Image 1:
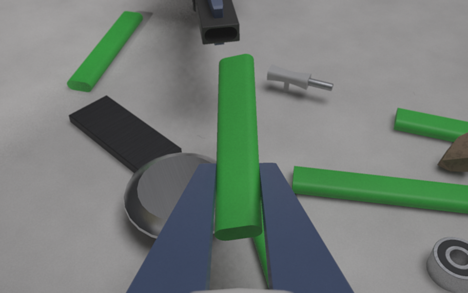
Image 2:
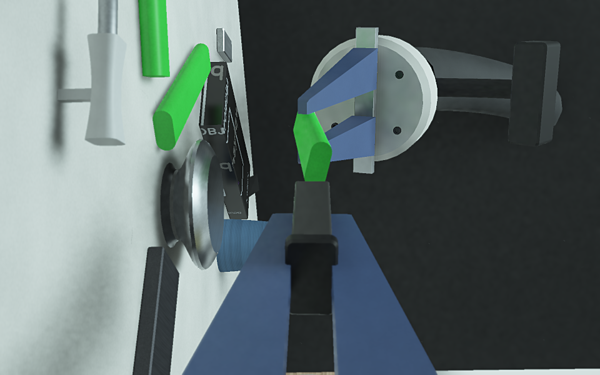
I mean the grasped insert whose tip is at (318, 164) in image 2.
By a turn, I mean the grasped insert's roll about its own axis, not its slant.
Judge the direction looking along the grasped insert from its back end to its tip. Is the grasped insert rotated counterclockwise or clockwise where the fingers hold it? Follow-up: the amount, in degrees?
counterclockwise, 14 degrees
